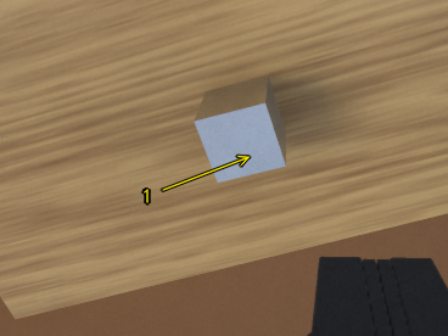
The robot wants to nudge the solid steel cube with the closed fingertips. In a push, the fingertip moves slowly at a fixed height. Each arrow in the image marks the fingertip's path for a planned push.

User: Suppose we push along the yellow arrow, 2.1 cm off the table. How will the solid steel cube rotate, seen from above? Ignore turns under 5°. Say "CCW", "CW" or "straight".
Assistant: CCW
